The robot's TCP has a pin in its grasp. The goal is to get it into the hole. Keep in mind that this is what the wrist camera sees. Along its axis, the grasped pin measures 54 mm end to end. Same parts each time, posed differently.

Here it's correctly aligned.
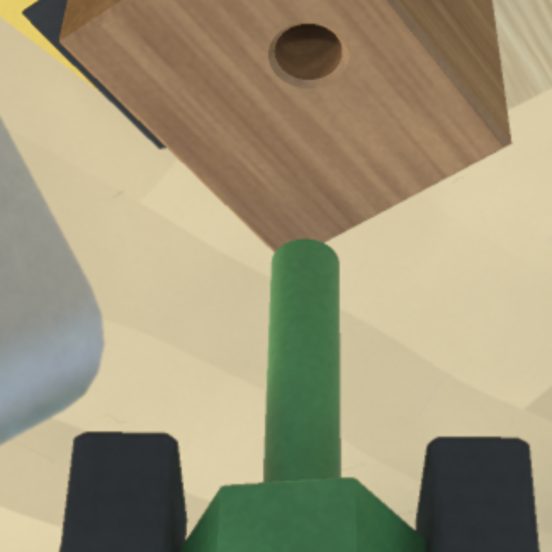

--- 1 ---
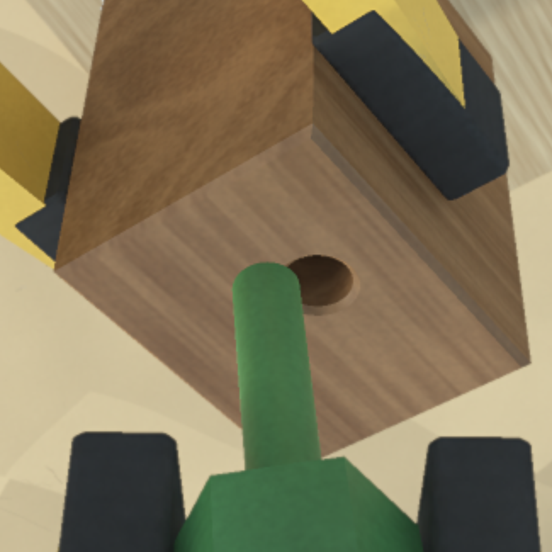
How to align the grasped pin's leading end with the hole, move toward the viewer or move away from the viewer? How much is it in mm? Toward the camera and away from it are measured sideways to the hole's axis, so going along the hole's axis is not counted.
7.0 mm away
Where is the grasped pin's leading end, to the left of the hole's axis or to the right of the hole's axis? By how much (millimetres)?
4.8 mm left
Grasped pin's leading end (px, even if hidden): [265, 283]
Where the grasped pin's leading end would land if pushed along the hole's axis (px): [267, 229]
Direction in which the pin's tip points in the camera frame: [-0.10, -0.65, 0.75]

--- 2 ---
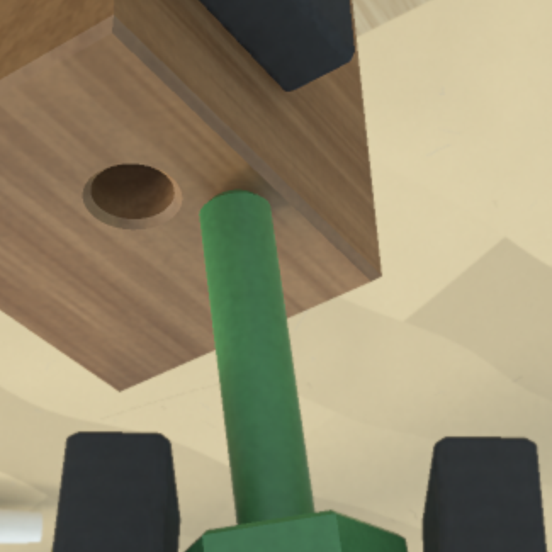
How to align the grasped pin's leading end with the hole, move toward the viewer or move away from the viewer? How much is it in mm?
0.1 mm toward
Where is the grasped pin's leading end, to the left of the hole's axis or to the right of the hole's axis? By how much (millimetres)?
8.3 mm right
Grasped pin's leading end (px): [233, 203]
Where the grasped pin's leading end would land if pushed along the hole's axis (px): [233, 198]
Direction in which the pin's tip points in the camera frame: [-0.15, -0.90, 0.42]

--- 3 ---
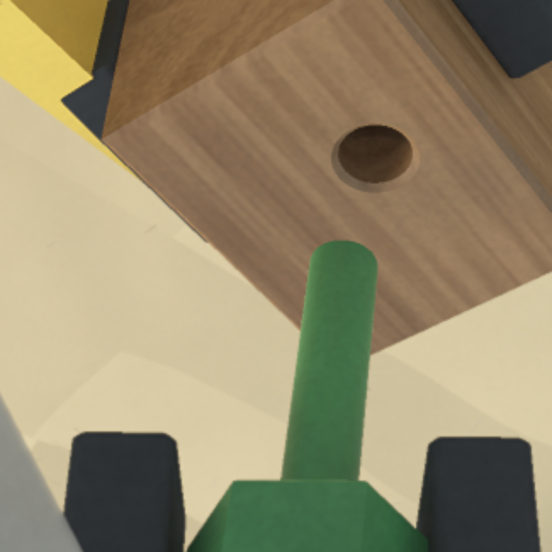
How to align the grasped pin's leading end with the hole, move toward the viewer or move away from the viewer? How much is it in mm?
1.8 mm toward
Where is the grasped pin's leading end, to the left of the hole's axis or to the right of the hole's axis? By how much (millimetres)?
2.6 mm left
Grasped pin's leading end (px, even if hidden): [344, 258]
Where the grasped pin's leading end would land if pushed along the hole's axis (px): [346, 174]
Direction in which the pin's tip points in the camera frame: [0.08, -0.73, 0.67]

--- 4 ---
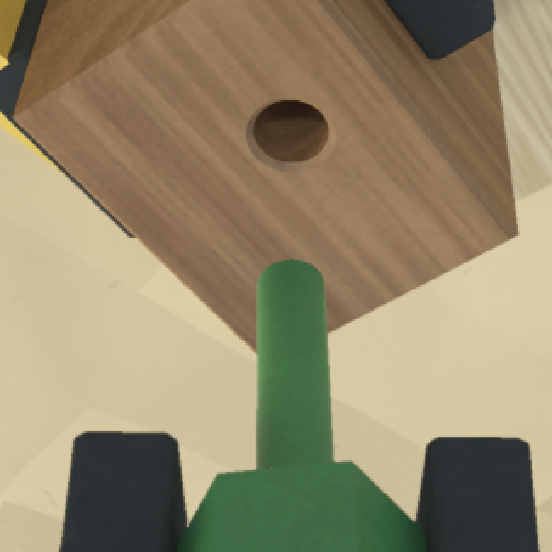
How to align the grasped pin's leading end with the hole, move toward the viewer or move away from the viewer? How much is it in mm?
7.5 mm toward
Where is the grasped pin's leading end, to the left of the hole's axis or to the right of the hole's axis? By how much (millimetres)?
0.7 mm right
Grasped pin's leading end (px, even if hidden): [290, 280]
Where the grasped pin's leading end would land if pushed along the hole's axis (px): [294, 202]
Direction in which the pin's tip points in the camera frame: [-0.04, -0.66, 0.75]

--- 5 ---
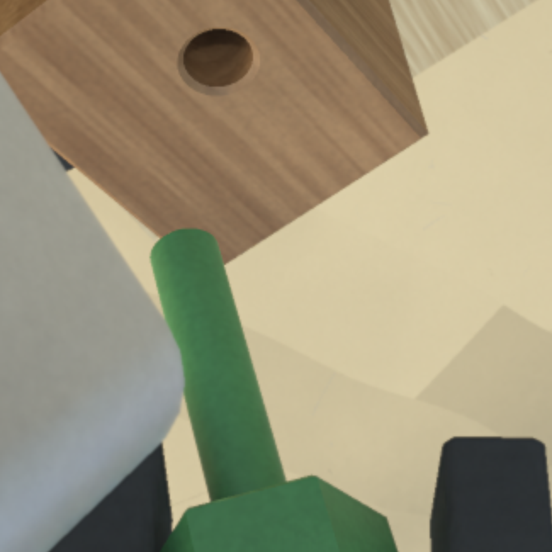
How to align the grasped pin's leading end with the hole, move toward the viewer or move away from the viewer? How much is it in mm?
0.4 mm away
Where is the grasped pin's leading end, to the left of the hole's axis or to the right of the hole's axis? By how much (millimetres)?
5.4 mm left
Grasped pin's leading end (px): [182, 245]
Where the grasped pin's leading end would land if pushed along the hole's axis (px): [163, 64]
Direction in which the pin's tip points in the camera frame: [-0.26, -0.77, 0.59]

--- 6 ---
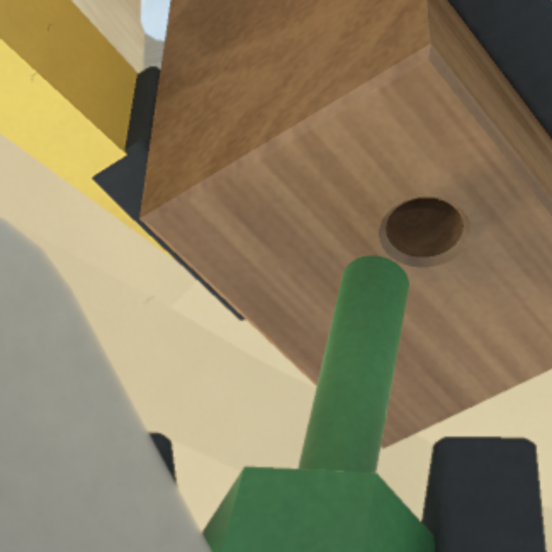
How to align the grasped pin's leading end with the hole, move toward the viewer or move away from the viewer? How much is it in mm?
2.2 mm toward
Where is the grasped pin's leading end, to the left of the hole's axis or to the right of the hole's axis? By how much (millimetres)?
4.4 mm left
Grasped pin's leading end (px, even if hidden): [376, 276]
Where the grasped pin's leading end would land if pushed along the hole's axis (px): [375, 254]
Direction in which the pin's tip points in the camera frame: [0.14, -0.68, 0.72]

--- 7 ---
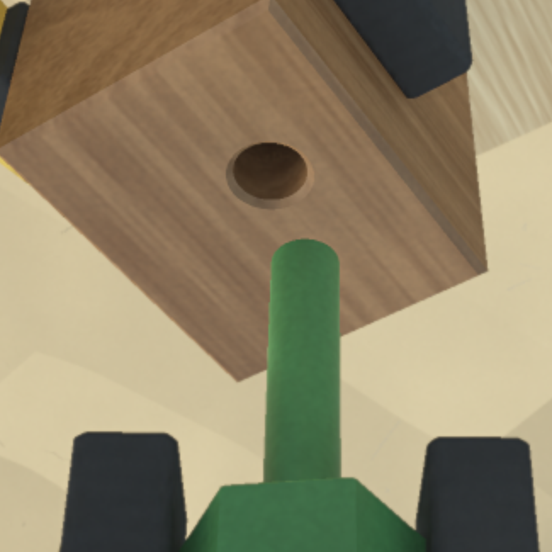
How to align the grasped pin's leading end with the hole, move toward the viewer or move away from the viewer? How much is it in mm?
0.2 mm toward
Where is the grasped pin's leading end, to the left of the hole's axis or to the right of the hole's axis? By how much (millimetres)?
3.4 mm right
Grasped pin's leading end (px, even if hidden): [305, 257]
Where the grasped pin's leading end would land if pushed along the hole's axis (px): [306, 178]
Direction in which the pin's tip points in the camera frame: [-0.01, -0.74, 0.67]
